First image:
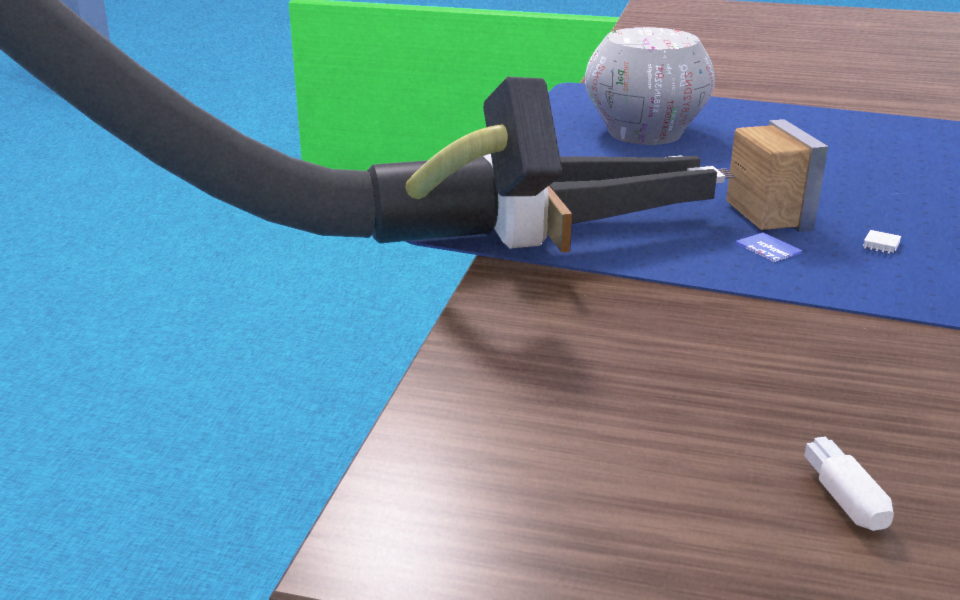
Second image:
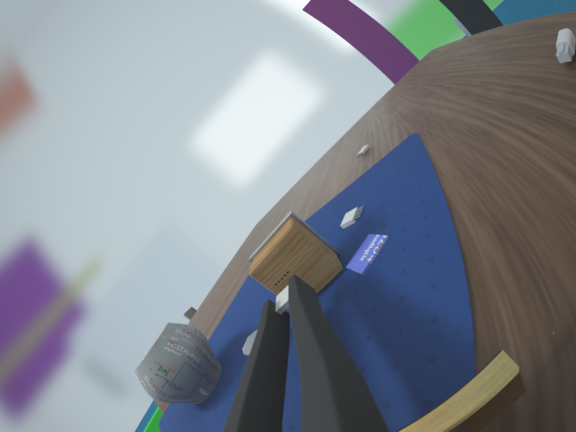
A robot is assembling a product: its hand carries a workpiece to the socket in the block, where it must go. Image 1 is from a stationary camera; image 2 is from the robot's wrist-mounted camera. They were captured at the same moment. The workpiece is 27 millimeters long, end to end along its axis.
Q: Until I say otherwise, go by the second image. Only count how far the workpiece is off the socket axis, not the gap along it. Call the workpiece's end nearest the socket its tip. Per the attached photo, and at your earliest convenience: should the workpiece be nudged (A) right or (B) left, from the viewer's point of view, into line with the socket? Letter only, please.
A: B
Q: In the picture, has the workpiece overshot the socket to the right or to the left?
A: It has overshot to the right.
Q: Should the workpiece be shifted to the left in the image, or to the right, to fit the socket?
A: It should be shifted to the left.
